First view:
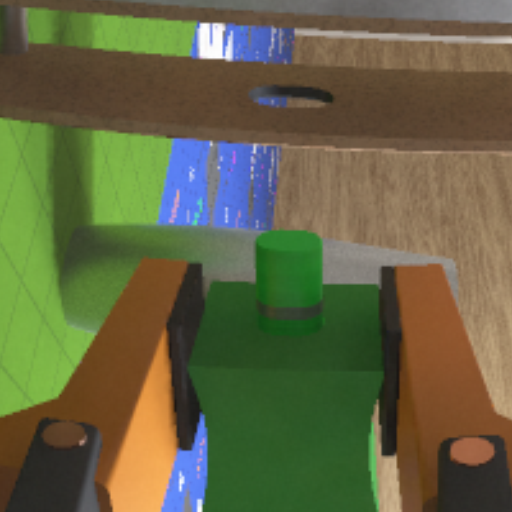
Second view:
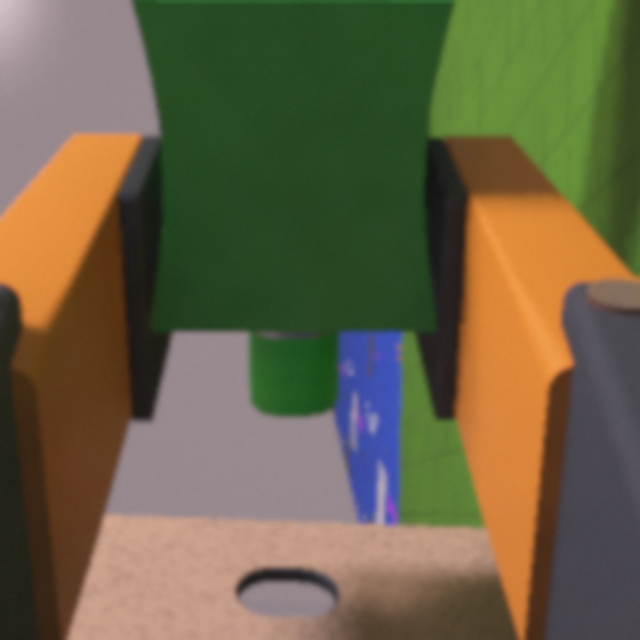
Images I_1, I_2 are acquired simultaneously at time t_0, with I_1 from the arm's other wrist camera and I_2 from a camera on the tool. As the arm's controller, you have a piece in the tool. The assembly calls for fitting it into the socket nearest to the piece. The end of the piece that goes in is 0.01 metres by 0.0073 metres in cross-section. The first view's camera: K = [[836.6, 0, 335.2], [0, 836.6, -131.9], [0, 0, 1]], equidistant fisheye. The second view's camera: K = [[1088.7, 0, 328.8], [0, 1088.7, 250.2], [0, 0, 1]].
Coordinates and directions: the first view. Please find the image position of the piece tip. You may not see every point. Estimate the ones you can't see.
(288, 239)

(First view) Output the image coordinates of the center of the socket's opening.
(290, 109)

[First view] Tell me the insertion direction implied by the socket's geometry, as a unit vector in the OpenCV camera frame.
[0.05, -1.00, -0.06]

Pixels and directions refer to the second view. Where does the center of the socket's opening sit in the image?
(287, 591)

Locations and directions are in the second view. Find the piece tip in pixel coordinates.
(294, 401)

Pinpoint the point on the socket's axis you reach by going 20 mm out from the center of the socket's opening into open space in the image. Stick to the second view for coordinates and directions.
(296, 437)

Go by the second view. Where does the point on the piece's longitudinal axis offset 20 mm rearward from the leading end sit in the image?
(294, 234)

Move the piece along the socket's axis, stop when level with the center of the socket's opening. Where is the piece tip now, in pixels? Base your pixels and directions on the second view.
(285, 570)

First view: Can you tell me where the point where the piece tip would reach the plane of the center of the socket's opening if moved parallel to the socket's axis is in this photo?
(294, 100)

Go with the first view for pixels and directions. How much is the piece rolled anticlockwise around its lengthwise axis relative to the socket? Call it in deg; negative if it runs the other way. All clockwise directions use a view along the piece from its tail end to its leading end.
0

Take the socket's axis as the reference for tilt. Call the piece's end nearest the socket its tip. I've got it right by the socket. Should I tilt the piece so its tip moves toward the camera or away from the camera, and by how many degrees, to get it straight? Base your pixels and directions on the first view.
Tip toward the camera, 3°

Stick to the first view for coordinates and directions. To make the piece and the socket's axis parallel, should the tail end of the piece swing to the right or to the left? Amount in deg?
3 degrees left

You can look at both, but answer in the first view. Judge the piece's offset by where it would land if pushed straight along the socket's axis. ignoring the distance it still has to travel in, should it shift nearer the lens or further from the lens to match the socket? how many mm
nearer the lens, 4 mm

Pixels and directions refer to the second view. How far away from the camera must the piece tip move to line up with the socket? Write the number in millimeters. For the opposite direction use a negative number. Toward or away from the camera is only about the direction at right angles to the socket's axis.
-4

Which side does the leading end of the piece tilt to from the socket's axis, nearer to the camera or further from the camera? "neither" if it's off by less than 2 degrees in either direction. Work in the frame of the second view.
further

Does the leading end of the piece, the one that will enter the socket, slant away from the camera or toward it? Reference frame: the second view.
away
